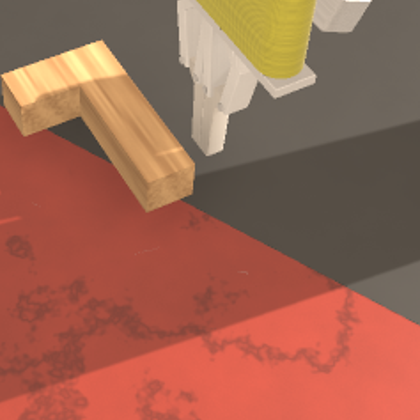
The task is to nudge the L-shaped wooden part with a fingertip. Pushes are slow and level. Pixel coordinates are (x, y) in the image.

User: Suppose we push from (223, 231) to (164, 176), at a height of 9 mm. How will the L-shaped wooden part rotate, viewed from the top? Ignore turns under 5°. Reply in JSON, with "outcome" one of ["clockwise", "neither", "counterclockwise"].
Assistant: {"outcome": "neither"}
